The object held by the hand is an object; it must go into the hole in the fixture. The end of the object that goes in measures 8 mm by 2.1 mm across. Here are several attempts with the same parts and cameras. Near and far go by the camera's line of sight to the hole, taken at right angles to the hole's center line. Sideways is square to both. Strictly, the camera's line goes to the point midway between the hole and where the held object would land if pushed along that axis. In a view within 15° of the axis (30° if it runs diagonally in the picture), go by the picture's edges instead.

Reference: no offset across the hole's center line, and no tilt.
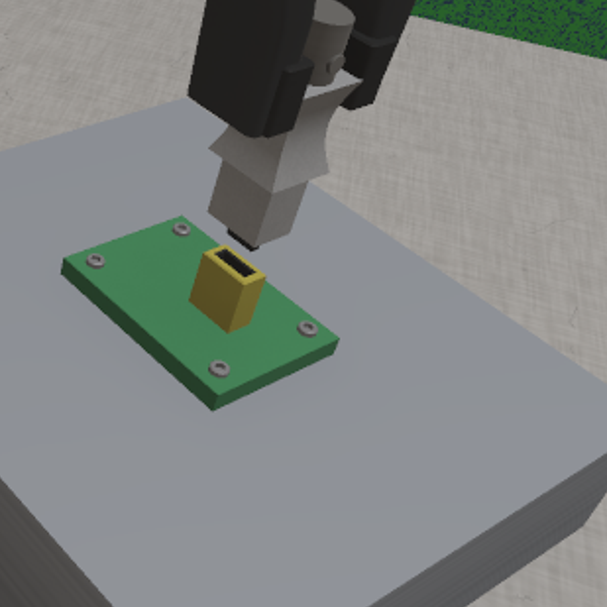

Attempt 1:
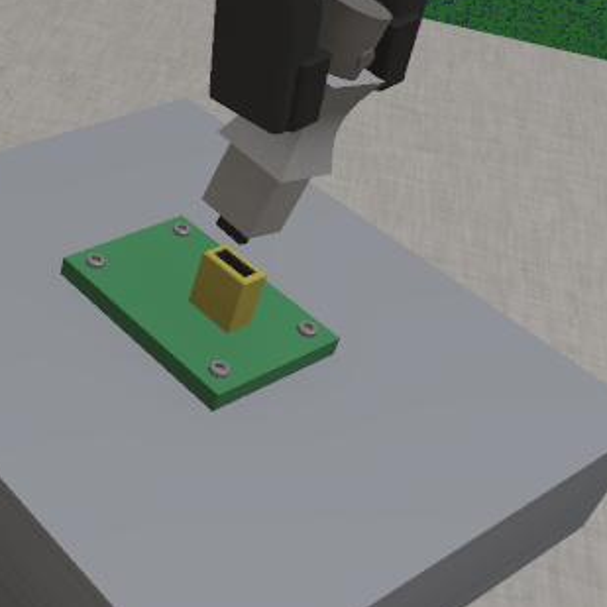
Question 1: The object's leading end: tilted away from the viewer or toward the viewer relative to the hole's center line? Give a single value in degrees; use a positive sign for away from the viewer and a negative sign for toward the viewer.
-6
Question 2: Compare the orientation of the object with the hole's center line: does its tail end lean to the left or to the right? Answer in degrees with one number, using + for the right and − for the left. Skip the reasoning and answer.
+9
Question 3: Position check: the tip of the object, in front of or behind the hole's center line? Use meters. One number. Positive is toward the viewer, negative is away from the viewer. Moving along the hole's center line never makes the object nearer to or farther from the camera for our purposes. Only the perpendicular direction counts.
+0.0034
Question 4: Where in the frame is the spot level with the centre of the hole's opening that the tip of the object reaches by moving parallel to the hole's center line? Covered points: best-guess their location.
(220, 267)

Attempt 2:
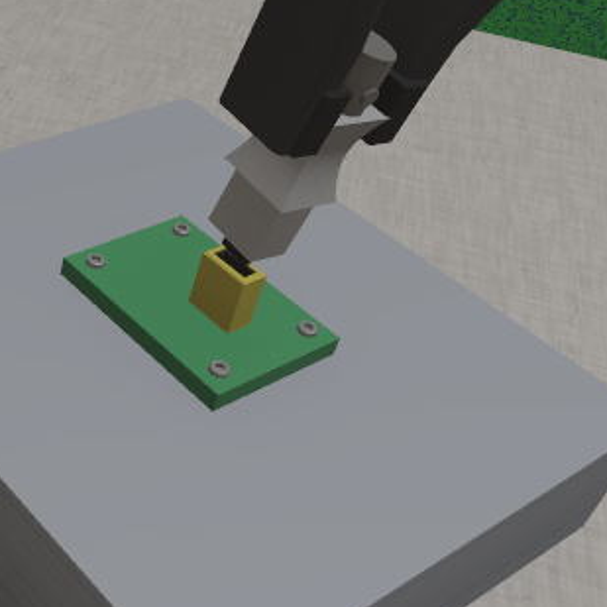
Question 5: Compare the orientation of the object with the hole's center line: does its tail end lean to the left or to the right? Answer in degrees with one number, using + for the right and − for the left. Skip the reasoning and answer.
+11
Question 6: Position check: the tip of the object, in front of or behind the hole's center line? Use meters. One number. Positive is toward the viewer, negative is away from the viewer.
-0.0001
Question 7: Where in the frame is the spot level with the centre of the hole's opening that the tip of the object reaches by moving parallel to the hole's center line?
(232, 261)

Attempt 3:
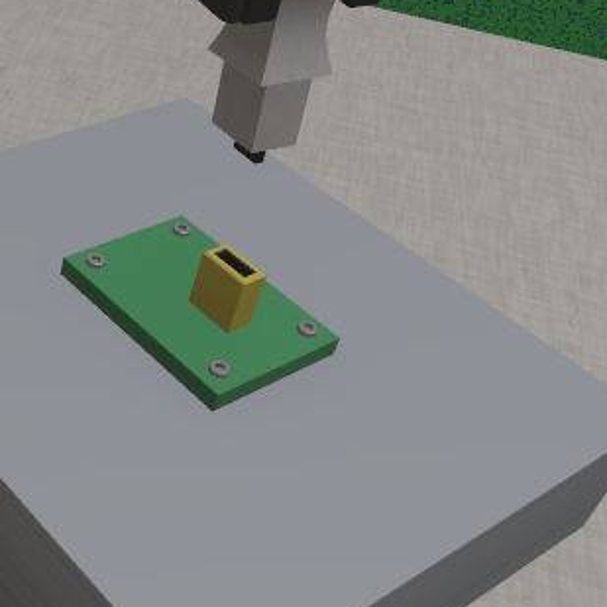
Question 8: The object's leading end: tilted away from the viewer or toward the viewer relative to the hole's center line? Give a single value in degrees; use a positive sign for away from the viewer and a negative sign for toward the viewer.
-3
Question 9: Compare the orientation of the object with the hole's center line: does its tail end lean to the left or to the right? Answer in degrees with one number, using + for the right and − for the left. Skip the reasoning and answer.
-4
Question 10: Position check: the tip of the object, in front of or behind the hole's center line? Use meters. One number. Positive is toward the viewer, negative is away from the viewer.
-0.0019
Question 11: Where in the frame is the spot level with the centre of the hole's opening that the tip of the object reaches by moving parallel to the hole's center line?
(217, 252)

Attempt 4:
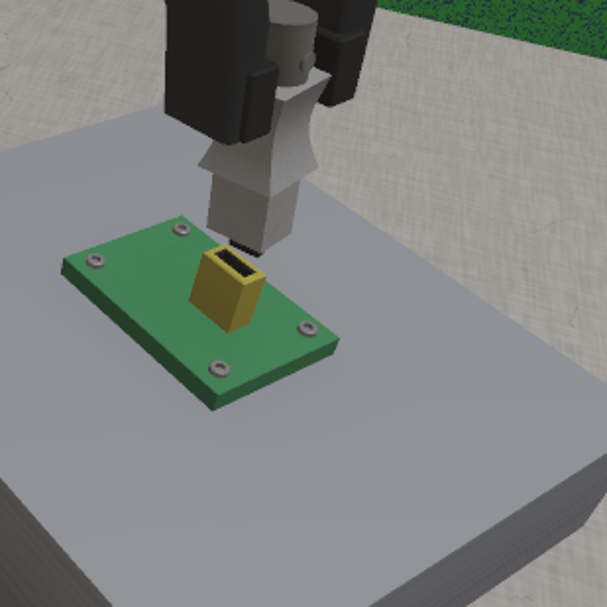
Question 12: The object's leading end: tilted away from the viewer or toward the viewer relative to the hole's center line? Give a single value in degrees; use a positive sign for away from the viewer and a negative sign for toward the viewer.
0
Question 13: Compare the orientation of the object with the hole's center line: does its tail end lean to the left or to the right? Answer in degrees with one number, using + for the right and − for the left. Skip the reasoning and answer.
-8
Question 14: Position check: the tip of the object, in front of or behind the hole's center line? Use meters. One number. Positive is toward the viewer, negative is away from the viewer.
-0.0009
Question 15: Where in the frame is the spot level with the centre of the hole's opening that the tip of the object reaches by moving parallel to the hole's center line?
(241, 262)

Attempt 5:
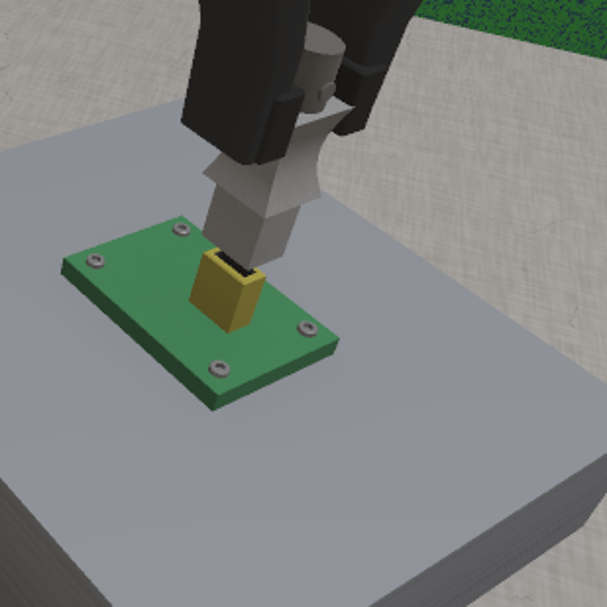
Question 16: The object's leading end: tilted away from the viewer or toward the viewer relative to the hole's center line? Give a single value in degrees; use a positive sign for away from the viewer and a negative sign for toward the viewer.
0
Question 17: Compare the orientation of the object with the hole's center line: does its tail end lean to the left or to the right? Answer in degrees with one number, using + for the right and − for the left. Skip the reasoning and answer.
0
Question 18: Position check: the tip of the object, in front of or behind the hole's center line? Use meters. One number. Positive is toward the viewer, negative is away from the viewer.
+0.0005
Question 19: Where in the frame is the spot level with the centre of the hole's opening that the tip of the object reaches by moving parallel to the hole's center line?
(235, 264)

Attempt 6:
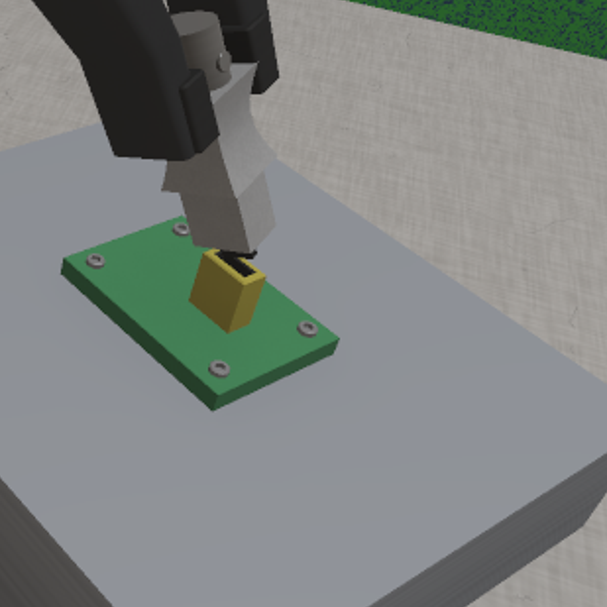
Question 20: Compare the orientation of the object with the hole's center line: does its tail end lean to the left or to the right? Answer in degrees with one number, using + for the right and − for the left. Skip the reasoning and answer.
-26
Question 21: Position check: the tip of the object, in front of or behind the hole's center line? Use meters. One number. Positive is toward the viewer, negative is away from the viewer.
+0.0004
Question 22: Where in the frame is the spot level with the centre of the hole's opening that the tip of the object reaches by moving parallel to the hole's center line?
(236, 264)

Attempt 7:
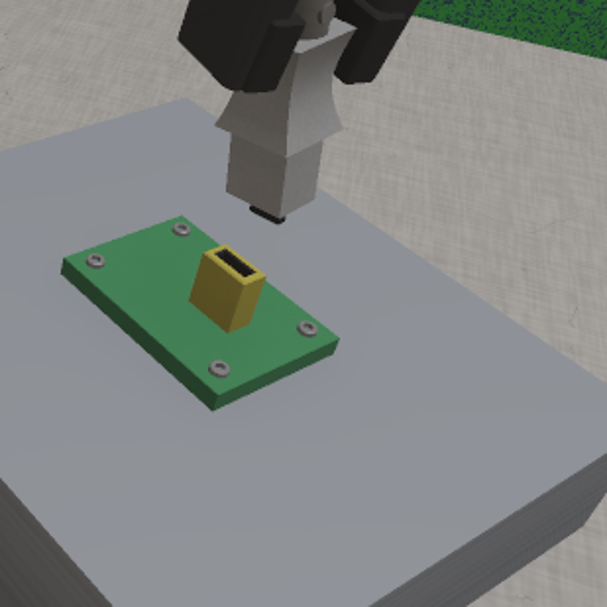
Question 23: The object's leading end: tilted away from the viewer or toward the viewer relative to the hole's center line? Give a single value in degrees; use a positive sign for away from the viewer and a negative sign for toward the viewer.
0
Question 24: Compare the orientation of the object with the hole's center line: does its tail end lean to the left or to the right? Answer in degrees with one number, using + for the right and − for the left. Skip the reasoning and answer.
-10
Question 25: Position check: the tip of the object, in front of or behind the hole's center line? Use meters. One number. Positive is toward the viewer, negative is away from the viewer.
+0.0028
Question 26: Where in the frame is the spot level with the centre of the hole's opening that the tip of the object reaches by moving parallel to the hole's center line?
(247, 274)
